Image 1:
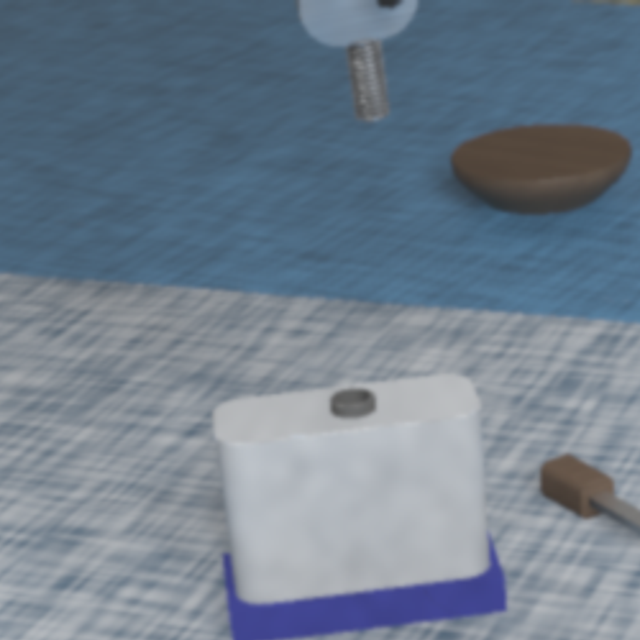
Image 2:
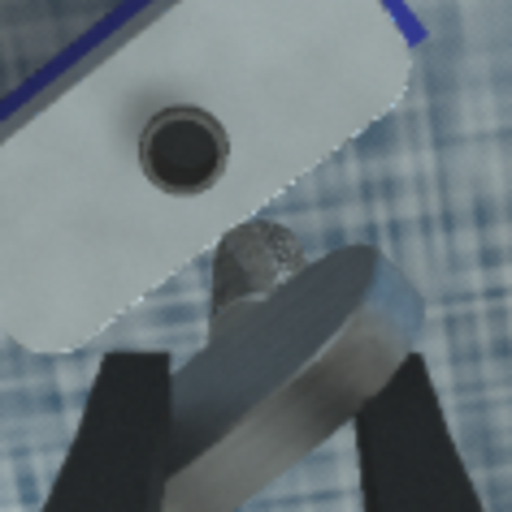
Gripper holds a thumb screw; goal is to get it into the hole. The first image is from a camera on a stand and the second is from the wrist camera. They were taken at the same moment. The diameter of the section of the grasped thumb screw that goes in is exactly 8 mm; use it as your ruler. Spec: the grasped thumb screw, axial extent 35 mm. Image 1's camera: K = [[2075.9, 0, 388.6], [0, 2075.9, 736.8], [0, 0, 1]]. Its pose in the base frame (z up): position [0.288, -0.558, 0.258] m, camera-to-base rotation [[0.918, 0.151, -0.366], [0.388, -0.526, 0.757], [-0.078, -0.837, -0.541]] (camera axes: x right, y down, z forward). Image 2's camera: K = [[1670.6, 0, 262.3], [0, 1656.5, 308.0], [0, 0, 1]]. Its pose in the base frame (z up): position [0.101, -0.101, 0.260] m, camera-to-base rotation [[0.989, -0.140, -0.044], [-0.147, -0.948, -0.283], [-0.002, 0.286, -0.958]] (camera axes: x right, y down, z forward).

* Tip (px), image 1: (372, 115)
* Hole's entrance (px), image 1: (352, 396)
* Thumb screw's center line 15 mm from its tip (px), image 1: (363, 48)
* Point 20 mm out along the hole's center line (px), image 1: (344, 317)
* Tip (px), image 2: (259, 261)
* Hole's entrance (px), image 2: (183, 153)
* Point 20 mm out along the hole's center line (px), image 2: (174, 188)
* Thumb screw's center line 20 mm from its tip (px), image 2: (259, 355)
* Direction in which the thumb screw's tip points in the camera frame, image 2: [0.00, -0.37, 0.93]
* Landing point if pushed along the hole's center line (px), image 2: (261, 121)
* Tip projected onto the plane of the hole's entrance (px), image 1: (395, 395)

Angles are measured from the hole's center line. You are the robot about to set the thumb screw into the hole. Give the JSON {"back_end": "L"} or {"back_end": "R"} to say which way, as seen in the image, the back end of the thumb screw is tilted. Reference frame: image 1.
{"back_end": "L"}

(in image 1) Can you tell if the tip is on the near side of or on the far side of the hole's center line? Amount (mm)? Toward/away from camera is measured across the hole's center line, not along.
2.0 mm to the near side

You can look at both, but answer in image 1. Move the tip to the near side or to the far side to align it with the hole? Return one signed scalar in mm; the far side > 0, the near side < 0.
+2.0

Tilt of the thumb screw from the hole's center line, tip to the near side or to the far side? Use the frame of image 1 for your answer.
Far side

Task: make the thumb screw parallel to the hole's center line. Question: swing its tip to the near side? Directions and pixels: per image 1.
Yes

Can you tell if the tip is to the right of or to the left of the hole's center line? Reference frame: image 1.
Right

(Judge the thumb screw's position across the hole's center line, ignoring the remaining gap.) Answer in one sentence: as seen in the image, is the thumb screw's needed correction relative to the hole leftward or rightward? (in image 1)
Its needed correction is leftward.
